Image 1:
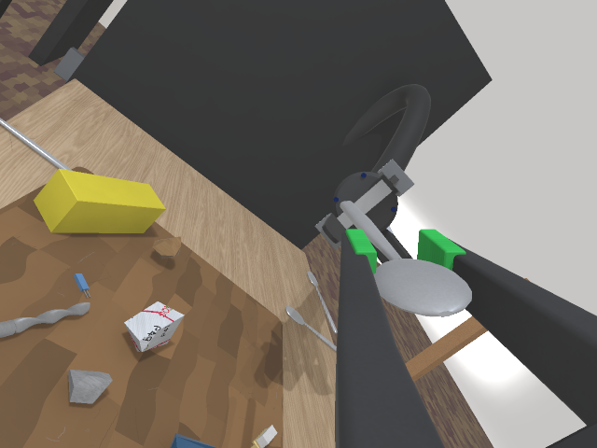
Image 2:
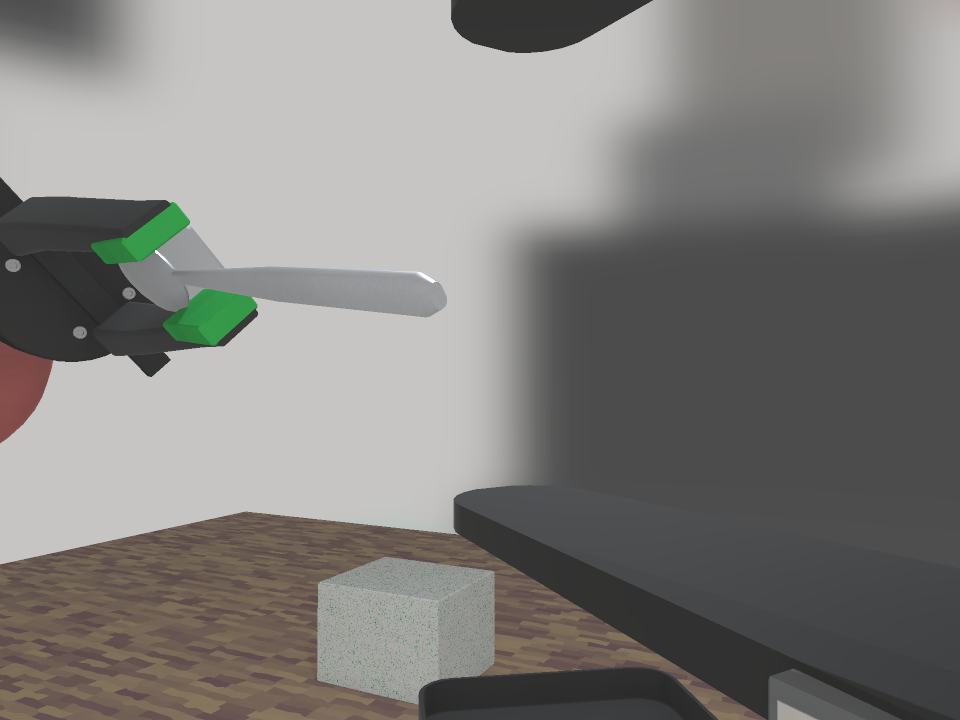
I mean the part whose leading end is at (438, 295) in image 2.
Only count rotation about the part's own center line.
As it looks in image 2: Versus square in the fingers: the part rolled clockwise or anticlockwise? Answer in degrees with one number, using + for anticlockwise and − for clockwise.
-6

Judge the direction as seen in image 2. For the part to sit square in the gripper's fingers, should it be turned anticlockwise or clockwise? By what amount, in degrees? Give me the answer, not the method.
Anticlockwise, 6°
